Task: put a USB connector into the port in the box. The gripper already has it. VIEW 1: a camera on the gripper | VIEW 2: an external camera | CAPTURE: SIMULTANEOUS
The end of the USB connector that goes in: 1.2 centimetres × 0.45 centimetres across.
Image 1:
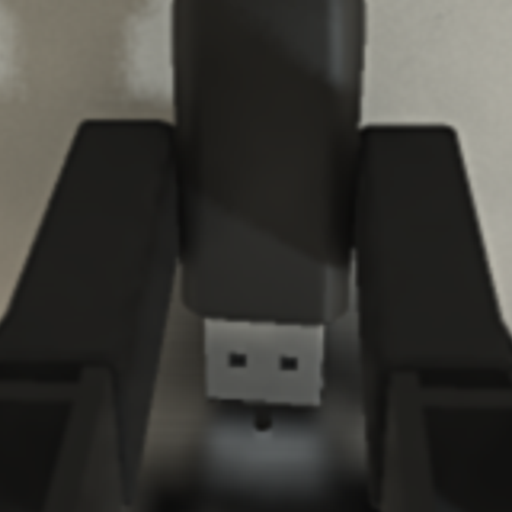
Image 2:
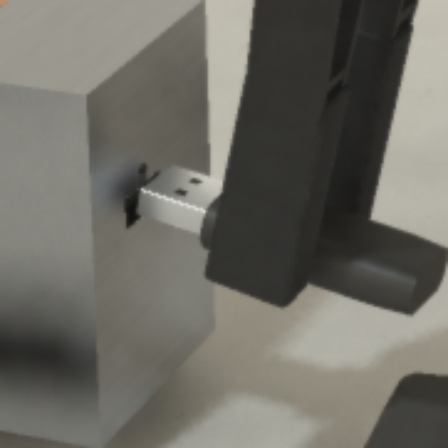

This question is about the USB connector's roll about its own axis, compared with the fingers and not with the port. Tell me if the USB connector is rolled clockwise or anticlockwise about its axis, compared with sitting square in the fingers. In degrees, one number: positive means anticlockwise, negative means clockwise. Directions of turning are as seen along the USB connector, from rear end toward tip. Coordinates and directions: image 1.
-4
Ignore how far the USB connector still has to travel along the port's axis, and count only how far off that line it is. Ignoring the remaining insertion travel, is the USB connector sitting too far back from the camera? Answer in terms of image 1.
No.
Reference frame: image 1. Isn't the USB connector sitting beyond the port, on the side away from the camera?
No
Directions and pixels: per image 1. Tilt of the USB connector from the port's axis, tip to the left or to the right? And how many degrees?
left, 1°
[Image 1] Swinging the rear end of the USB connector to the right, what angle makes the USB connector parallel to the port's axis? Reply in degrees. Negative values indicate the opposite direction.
-1
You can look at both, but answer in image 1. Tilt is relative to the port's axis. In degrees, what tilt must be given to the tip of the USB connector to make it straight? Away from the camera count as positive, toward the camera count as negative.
+10°
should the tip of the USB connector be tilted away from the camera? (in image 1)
yes
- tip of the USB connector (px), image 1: (264, 388)
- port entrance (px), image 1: (264, 383)
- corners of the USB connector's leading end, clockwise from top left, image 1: (211, 371), (321, 378), (319, 407), (206, 399)
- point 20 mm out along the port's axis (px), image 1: (262, 255)
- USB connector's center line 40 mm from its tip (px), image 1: (268, 45)
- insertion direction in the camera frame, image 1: [-0.01, 0.72, 0.69]
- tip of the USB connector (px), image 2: (153, 188)
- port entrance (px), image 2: (142, 199)
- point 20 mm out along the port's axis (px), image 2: (258, 217)
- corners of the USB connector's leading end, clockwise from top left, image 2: (139, 188), (172, 163), (167, 188), (135, 214)
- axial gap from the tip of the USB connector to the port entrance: 2.1 mm
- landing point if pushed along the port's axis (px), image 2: (142, 186)
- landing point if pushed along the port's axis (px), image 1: (264, 400)
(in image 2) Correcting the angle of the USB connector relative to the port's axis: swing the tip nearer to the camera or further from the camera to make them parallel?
further
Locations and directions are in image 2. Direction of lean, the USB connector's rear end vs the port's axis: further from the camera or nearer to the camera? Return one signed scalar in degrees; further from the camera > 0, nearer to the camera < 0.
+4
